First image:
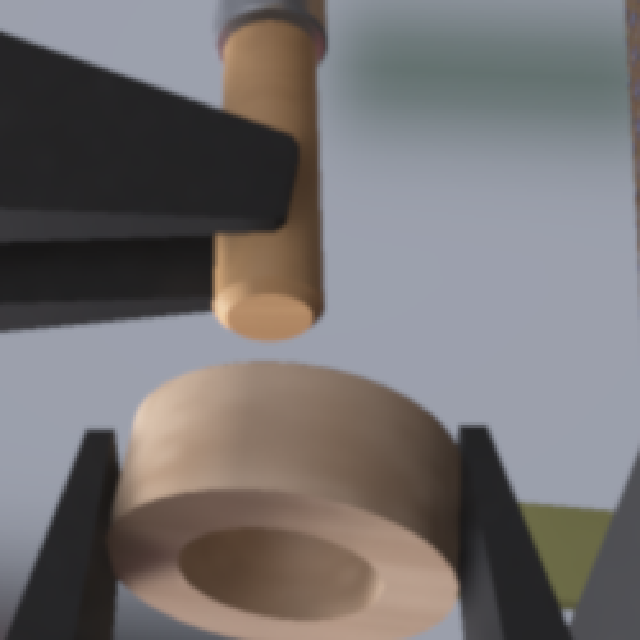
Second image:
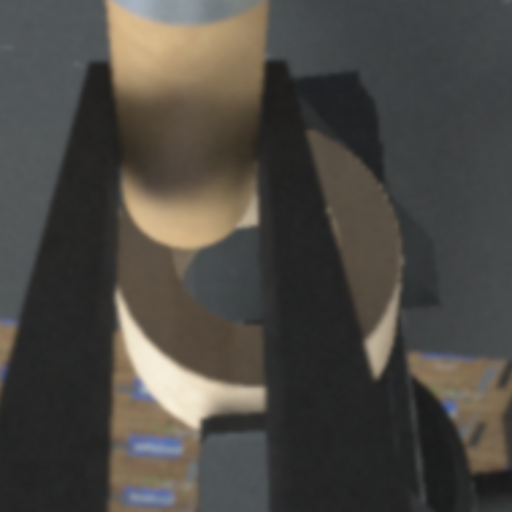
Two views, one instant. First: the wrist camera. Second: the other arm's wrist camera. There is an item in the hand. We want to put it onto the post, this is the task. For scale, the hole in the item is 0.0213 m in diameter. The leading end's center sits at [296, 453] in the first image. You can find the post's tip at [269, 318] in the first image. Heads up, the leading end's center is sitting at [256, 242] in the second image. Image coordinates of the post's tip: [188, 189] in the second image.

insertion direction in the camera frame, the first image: [-0.02, -0.75, 0.66]
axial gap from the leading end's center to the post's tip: 23.0 mm

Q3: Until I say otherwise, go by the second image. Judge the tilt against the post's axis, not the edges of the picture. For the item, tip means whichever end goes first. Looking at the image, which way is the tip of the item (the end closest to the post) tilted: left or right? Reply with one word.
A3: left
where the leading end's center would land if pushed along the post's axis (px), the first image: [294, 280]

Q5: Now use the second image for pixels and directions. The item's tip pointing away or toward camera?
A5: away
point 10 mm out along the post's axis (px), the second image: [188, 225]
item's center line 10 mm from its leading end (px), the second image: [257, 282]

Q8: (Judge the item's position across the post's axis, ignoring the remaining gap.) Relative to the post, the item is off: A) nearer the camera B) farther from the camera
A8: B

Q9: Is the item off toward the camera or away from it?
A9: away
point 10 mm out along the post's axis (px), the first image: [269, 387]

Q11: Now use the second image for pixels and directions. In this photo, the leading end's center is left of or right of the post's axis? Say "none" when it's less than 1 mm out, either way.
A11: right

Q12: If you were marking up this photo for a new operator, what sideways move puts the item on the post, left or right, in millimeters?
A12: Left, 8.3 mm
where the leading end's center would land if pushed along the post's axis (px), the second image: [263, 161]
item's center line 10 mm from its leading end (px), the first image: [284, 538]

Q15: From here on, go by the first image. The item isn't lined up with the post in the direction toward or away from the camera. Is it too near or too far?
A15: Too near

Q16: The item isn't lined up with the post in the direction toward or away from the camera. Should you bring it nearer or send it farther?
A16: Farther
